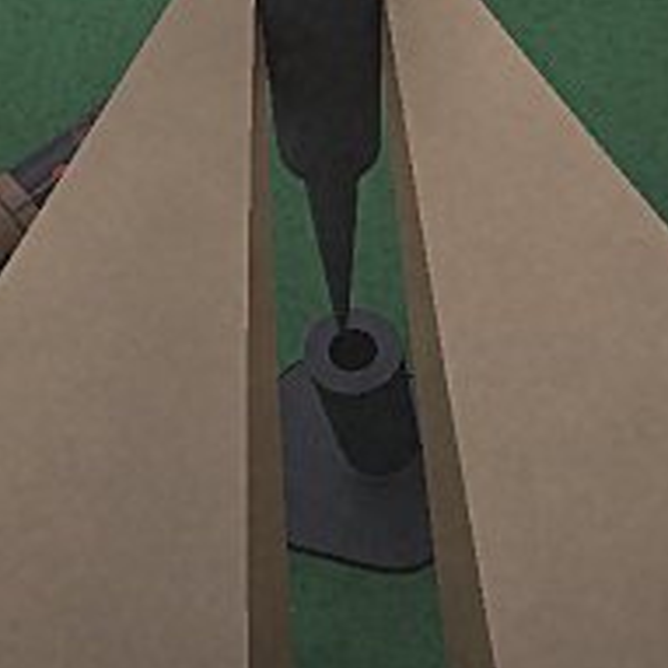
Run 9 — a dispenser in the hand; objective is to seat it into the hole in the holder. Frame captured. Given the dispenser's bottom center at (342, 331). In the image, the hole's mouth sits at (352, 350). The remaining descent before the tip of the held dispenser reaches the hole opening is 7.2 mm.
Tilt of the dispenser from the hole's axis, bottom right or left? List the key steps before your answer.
Bottom at (342, 331)
50 mm back along its center line: (329, 149)
If it were straight, that would be at (292, 155)
The difference has a component of 37.4 px right
At about 9.2 px/mm, that's 37.4 / 9.2 = 4.1 mm
Its top leans asin(4.1 / 50) = 5° that way, so its bottom points left
=> left

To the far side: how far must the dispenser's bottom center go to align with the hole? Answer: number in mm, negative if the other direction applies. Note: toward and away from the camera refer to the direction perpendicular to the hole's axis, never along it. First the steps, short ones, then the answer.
Bottom at (342, 331), hole at (352, 350)
Gap along the axis ≈ 7.2 mm
Pushed straight in, it lands at (347, 349)
Its miss has a component of 2.1 px to the far side
Scale that way ≈ 5.68 px/mm
Offset = 2.1 / 5.68 = 0.4 mm
=> -0.4

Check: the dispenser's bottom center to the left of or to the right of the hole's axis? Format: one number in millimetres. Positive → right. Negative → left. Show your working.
Bottom at (342, 331), hole at (352, 350)
Gap along the axis ≈ 7.2 mm
Pushed straight in, it lands at (347, 349)
Its miss has a component of 4.4 px left
Scale that way ≈ 6.61 px/mm
Offset = 4.4 / 6.61 = 0.7 mm
=> -0.7

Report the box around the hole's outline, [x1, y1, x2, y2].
[328, 329, 377, 371]

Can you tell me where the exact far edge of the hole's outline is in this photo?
(346, 329)
